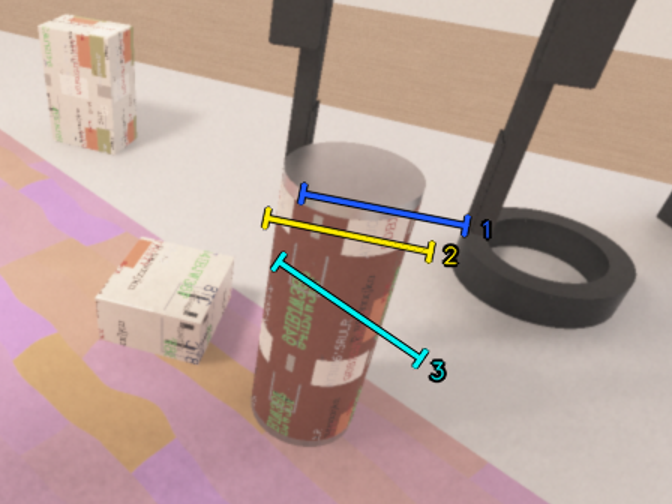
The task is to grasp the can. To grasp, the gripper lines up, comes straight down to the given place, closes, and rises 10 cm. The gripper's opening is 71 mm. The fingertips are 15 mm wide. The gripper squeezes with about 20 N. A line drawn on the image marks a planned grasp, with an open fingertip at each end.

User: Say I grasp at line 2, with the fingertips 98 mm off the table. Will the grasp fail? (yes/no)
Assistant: no
